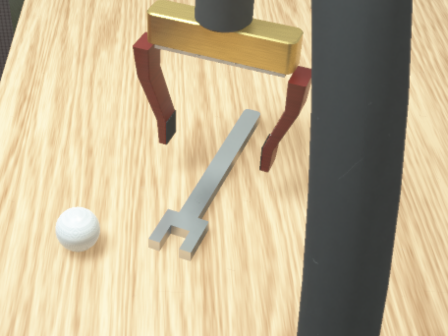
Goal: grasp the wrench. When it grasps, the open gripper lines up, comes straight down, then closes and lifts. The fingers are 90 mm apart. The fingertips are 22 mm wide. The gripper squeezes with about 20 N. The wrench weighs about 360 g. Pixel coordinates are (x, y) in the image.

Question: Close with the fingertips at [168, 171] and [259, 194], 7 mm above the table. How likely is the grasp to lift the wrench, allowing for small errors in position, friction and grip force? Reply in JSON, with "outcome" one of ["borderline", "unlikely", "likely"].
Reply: {"outcome": "likely"}
